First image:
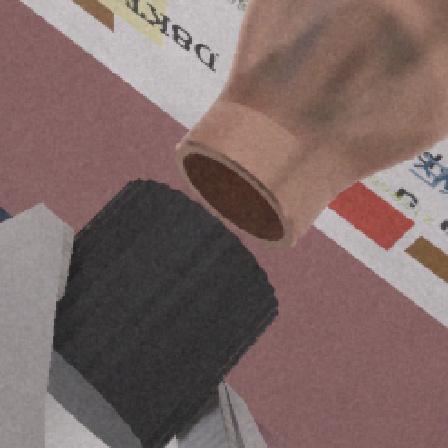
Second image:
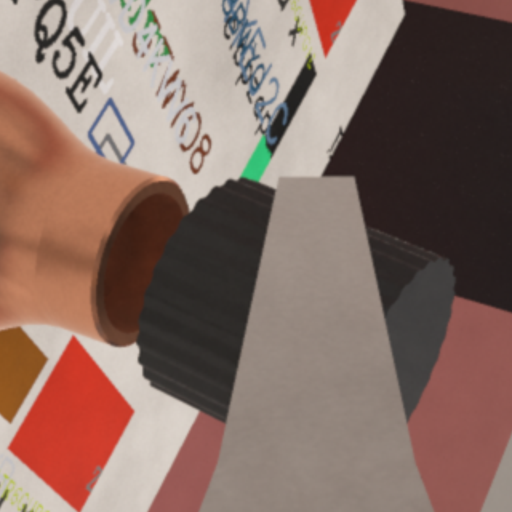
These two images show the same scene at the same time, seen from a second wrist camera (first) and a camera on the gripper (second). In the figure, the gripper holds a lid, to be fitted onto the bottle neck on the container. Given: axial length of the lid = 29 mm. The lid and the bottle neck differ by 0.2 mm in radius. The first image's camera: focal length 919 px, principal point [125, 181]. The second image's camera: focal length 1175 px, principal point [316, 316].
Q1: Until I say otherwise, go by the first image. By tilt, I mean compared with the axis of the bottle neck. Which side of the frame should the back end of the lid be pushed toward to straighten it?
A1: Right

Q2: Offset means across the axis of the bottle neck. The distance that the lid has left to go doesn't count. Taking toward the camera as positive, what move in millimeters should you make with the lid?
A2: -1.2 mm

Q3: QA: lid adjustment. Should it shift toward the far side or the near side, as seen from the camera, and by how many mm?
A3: Far side, 1.2 mm

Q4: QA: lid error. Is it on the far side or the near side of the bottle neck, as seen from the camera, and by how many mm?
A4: Near side, 1.2 mm

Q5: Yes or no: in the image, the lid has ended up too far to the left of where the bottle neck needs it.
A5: No

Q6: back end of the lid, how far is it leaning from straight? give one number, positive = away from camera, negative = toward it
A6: -5°
